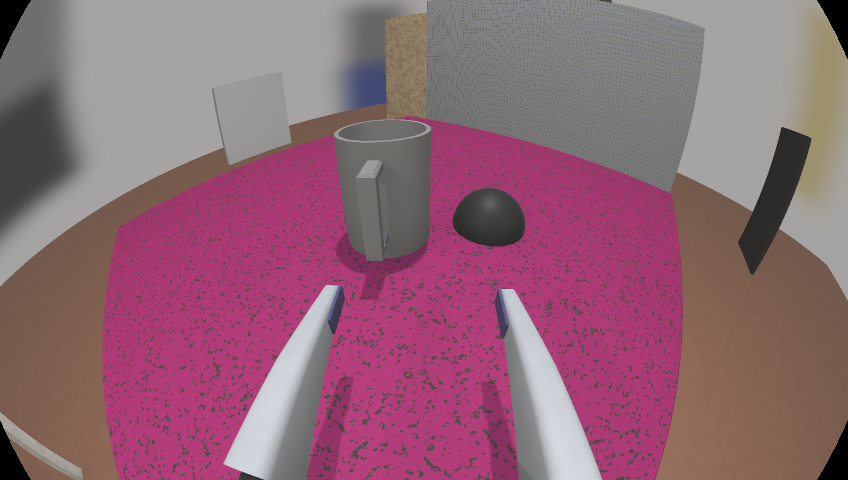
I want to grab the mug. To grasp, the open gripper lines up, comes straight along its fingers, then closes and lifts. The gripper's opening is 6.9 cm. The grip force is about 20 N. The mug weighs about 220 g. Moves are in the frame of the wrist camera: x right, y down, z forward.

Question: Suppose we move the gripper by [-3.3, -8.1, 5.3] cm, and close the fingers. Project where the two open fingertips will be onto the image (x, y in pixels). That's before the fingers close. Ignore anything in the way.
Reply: [320, 153] and [423, 151]

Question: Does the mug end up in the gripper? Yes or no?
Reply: No
